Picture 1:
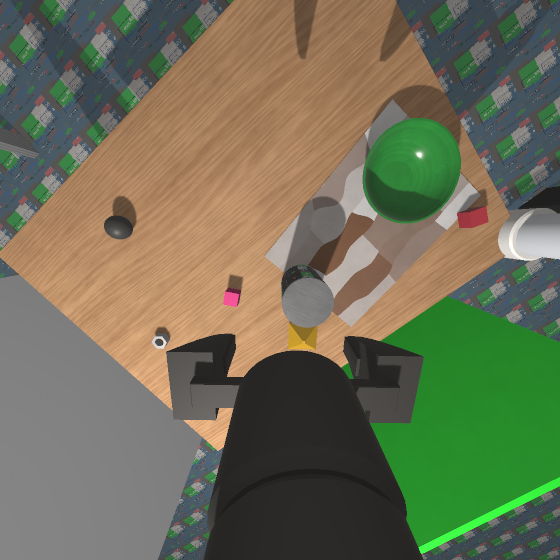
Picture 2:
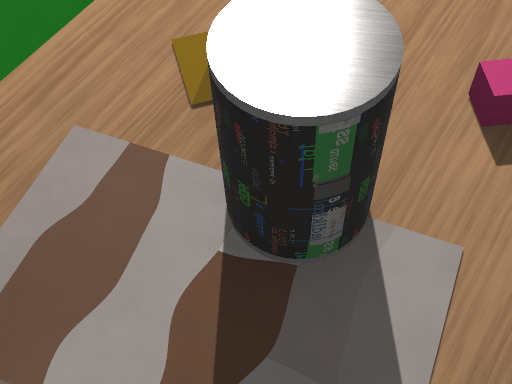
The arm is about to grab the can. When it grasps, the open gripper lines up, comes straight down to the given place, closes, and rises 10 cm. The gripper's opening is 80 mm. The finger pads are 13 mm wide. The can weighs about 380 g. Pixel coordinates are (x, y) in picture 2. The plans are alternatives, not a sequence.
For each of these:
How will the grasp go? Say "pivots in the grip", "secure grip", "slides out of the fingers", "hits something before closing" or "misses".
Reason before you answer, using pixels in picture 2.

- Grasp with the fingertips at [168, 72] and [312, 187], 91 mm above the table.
Way in: clear.
The fingers overlap it by 19 mm from their tips.
They meet a corner or a slope.
That's too steep for friction to hold.
Answer: slides out of the fingers

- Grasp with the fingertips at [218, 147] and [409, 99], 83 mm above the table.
Way in: clear.
The fingers overlap it by 27 mm from their tips.
Width at the pads: 70 mm
Once gripped, the pads press on it about 15° from head-on.
Weight: about 380 g
Center of mass: [300, 133], 18 mm horizontally from the middle of where it's gripped
The pads can hold that.
Answer: secure grip

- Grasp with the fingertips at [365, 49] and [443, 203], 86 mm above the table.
Way in: a finger hits the can at [377, 2].
Answer: hits something before closing
